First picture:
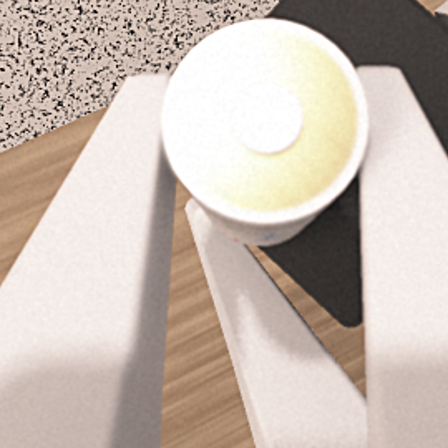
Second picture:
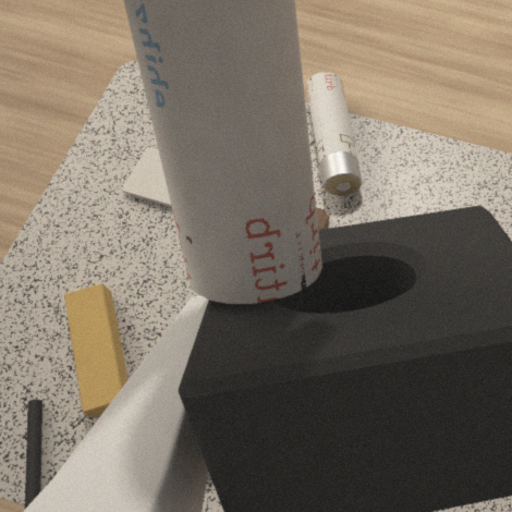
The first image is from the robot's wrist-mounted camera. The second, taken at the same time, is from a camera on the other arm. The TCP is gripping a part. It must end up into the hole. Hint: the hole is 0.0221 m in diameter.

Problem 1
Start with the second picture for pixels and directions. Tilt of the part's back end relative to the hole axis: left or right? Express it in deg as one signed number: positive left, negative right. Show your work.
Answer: Tip at [257, 273]
30 mm back along its center line: [225, 79]
If it were straight, that would be at [205, 79]
The difference has a component of 20.5 px right
At about 7.48 px/mm, that's 20.5 / 7.48 = 2.7 mm
Its back end leans asin(2.7 / 30) = 5° that way, so its tip points left
Answer: -5

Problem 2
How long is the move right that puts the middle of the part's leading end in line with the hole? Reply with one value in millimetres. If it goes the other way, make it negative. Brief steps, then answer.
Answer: Tip at [257, 273], hole at [347, 273]
Gap along the axis ≈ 1.2 mm
Pushed straight in, it lands at [259, 279]
Its miss has a component of 87.7 px left
Scale that way ≈ 6.24 px/mm
Offset = 87.7 / 6.24 = 14.1 mm
Answer: 14.1

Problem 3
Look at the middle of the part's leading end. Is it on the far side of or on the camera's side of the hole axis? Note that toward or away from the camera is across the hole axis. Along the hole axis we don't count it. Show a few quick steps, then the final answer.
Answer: Tip at [257, 273], hole at [347, 273]
Gap along the axis ≈ 1.2 mm
Pushed straight in, it lands at [259, 279]
Its miss has a component of 12.2 px away from the camera
Scale that way ≈ 2.51 px/mm
Offset = 12.2 / 2.51 = 4.9 mm
Answer: Far side
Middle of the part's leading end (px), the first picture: [260, 185]
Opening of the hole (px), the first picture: [330, 137]
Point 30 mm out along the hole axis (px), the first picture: [325, 114]
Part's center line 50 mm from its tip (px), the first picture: [263, 146]
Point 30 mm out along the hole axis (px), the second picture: [310, 78]
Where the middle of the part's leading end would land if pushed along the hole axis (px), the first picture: [260, 185]

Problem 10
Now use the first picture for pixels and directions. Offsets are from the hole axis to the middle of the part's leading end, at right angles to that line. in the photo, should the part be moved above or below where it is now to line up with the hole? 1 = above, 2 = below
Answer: 1

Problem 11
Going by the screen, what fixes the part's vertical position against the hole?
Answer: Bring it higher
